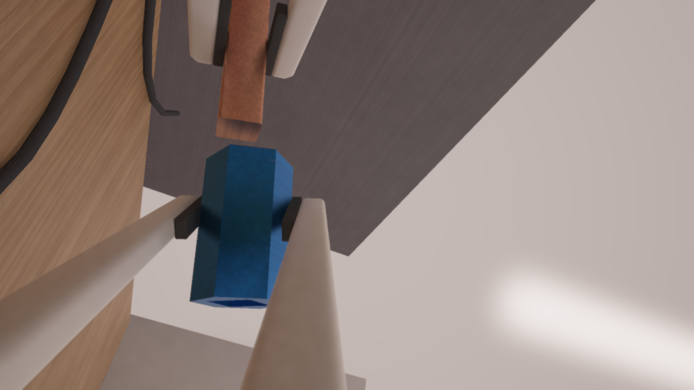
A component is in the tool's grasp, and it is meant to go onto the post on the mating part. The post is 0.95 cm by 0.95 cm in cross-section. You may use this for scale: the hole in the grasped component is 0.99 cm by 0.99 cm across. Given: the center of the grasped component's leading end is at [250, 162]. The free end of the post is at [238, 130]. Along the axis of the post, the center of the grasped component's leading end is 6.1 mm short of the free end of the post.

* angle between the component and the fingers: 55°
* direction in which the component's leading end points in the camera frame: [0.01, -0.94, 0.34]
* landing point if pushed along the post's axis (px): [252, 138]
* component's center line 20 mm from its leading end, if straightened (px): [244, 245]

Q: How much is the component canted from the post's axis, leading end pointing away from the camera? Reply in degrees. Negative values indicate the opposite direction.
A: 0

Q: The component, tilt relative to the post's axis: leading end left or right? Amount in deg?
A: 0°

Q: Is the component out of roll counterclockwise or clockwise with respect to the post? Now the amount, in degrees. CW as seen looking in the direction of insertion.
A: 34° counterclockwise

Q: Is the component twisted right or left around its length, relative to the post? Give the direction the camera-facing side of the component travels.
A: left

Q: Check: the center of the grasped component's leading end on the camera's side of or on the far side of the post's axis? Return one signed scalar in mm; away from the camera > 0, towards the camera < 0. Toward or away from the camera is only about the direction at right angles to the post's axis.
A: +3.4

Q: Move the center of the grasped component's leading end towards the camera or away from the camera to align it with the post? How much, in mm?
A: 3.4 mm towards
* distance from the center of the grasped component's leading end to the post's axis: 4.8 mm
